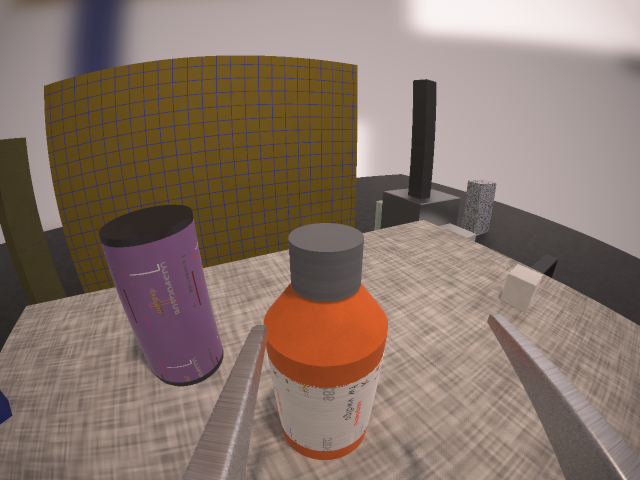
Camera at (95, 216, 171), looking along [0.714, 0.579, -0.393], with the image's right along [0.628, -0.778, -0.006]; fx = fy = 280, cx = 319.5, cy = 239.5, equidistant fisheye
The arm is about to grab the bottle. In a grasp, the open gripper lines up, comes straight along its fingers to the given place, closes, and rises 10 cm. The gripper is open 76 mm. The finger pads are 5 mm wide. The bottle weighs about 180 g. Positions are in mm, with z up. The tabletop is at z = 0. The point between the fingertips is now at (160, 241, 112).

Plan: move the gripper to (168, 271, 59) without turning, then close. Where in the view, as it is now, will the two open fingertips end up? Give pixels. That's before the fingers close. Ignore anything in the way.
(251, 371) and (401, 370)

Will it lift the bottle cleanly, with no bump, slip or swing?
Yes.

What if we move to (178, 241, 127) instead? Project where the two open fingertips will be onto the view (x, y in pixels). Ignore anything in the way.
(303, 266) and (504, 261)

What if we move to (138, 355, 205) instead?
(92, 90) and (219, 57)

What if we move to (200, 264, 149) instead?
(296, 180) and (469, 185)
